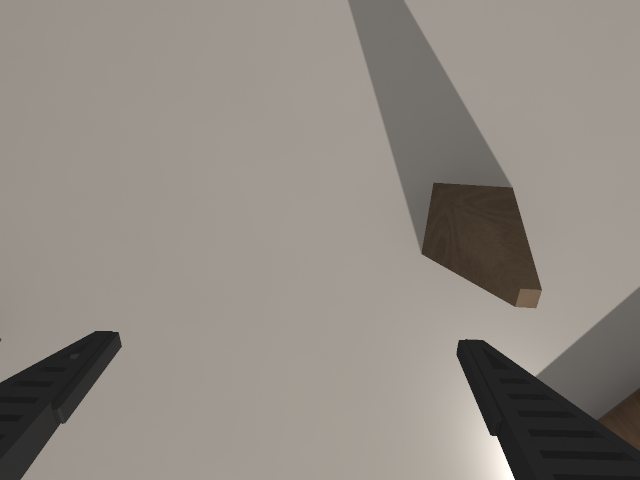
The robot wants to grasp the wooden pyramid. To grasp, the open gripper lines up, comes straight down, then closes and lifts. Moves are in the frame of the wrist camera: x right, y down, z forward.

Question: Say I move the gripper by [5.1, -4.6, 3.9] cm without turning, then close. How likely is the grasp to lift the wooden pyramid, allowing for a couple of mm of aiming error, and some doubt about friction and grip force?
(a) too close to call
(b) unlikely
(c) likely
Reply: b

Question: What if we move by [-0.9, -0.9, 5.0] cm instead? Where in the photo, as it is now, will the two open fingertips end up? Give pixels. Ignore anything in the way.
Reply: [162, 281] and [388, 286]
